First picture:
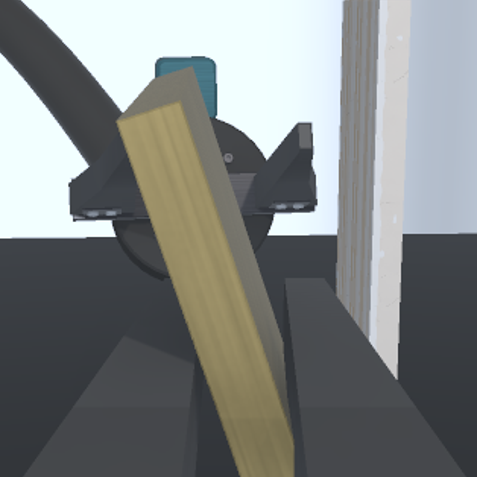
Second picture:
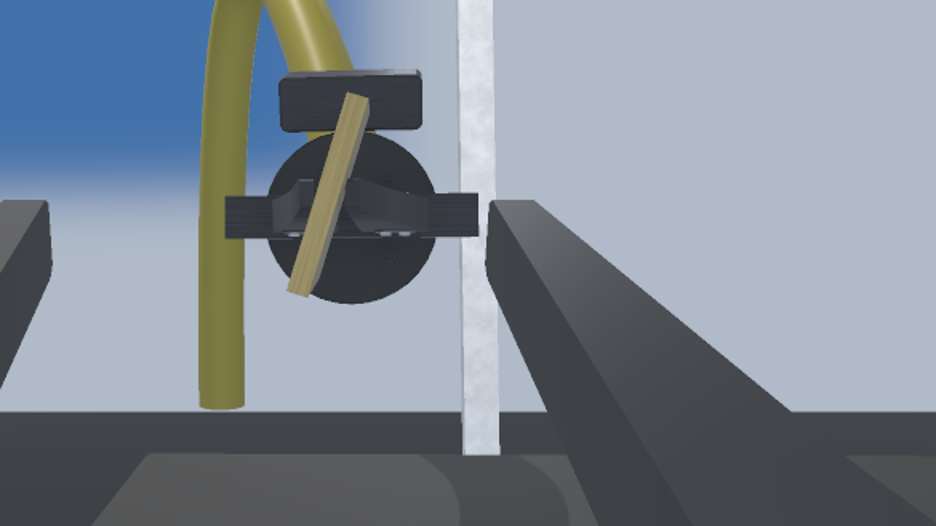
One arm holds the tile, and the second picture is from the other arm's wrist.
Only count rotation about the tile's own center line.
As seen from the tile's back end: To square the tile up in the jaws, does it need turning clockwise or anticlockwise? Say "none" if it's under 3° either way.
Clockwise
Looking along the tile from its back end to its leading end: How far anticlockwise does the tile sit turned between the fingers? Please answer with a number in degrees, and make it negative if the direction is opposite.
18
